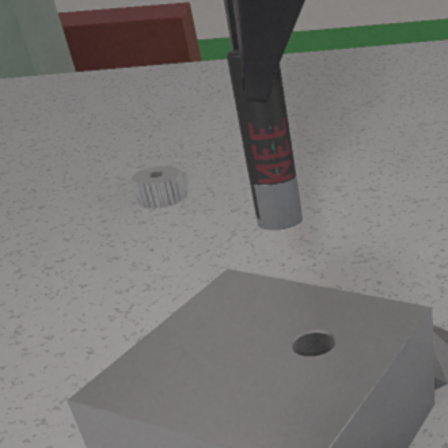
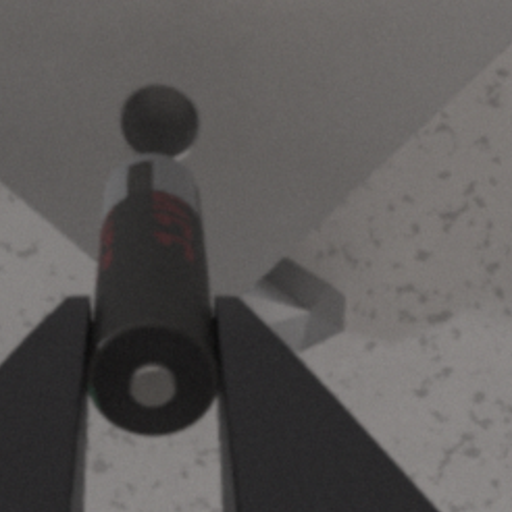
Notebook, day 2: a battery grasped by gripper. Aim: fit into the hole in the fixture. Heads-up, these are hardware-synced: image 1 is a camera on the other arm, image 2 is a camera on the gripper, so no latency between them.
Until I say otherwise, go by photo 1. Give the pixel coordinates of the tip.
[280, 222]
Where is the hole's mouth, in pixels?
[313, 343]
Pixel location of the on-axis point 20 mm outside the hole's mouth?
[306, 293]
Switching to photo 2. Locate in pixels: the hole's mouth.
[159, 124]
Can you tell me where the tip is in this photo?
[152, 197]
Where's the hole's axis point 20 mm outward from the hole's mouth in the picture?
[148, 162]
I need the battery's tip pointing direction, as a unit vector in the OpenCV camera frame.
[0.02, -0.30, 0.95]
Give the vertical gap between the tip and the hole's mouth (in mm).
45.2
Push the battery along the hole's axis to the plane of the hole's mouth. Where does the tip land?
[174, 102]
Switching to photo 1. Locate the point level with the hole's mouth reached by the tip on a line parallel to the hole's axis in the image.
[299, 341]
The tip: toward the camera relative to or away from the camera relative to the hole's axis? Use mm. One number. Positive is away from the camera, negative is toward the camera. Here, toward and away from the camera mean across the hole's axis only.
2.4
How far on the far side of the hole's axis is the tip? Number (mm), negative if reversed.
2.4
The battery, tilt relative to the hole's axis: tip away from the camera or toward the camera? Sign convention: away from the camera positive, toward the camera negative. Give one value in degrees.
-5
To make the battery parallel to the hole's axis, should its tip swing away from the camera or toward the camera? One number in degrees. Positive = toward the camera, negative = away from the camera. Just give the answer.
-5
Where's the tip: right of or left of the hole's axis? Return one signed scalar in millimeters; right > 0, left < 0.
-4.7
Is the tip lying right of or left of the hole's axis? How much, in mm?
4.7 mm left
